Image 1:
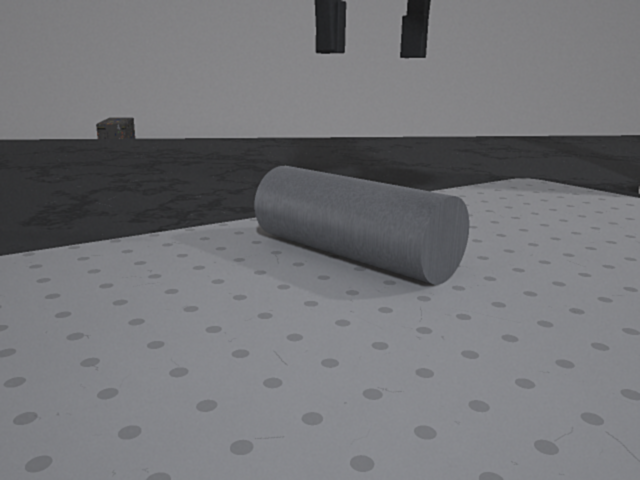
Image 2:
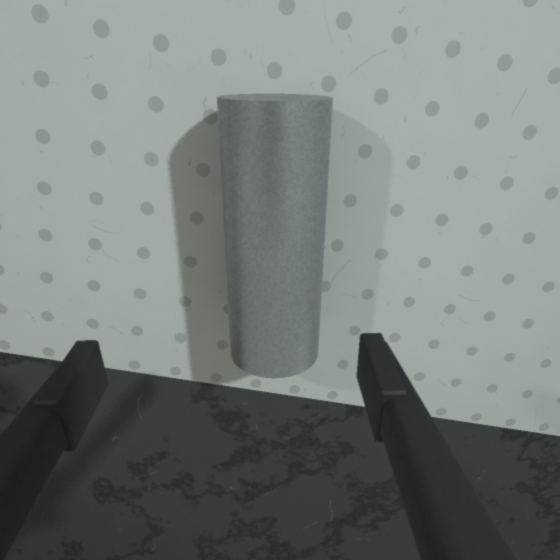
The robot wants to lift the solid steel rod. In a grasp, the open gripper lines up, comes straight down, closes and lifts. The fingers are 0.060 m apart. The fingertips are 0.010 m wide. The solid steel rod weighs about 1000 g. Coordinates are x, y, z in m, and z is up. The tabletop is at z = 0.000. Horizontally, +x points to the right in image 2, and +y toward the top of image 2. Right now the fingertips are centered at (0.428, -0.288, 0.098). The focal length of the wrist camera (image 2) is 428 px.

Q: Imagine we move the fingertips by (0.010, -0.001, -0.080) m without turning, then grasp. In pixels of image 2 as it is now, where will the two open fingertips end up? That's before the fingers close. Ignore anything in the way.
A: (196, 241) and (344, 238)

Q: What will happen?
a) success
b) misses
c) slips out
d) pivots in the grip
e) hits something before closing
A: a

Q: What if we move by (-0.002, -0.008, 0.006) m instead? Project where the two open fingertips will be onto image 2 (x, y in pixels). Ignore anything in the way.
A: (95, 407) and (352, 400)

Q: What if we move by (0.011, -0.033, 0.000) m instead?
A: (169, 461) and (388, 454)

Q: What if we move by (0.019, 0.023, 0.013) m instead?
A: (161, 301) and (480, 294)

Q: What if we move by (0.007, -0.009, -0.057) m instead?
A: (182, 285) and (346, 281)

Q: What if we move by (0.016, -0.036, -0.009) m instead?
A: (193, 441) and (396, 435)

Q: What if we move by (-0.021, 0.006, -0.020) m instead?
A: (47, 300) and (270, 295)
